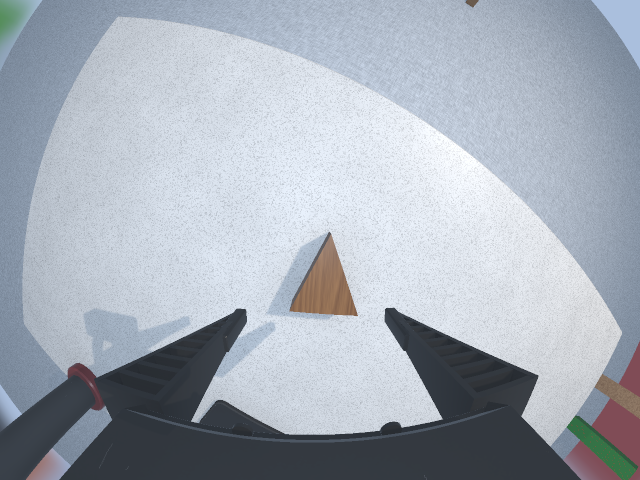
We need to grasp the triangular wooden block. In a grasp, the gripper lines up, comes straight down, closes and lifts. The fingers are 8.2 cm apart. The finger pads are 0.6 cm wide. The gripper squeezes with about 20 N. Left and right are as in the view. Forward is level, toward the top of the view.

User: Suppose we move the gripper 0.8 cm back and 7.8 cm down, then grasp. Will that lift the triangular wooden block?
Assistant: Yes

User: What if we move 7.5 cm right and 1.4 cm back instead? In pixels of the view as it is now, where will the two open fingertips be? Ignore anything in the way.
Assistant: (372, 336) and (482, 323)

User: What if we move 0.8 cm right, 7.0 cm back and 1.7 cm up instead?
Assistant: (264, 420) and (390, 416)
